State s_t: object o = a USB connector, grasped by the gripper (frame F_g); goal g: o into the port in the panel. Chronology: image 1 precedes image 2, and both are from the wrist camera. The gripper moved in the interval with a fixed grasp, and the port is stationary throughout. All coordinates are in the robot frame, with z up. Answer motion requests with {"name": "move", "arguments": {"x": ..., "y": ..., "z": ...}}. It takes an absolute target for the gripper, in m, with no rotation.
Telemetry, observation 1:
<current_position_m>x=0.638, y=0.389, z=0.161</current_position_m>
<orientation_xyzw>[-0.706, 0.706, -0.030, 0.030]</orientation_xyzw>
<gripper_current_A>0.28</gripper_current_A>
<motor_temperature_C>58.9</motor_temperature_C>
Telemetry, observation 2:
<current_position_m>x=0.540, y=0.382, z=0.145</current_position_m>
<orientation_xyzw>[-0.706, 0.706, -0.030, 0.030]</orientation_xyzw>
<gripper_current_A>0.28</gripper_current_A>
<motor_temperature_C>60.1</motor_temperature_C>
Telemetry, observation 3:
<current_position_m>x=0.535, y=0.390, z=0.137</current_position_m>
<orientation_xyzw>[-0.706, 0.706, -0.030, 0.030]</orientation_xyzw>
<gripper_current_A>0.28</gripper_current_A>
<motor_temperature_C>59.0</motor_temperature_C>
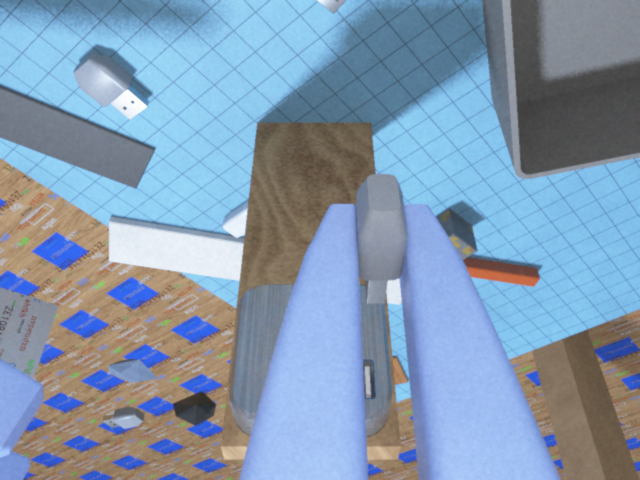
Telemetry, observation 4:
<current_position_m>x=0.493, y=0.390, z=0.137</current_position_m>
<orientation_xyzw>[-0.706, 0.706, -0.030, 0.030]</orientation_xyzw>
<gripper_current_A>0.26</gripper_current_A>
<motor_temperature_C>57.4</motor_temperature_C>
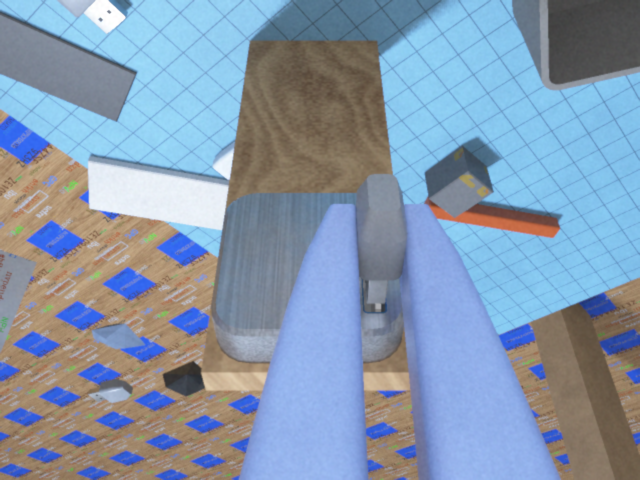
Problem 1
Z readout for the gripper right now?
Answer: 0.137 m
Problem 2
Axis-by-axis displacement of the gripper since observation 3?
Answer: x=-0.042, y=0.000, z=0.000
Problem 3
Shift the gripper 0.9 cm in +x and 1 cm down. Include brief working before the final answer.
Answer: Now at x=0.493, y=0.390, z=0.137
Move by x=0.009, y=0.000, z=-0.010
x: 0.493 + 0.009 = 0.502
y: 0.390 + 0.000 = 0.390
z: 0.137 - 0.010 = 0.127
=> {"name": "move", "arguments": {"x": 0.502, "y": 0.390, "z": 0.127}}
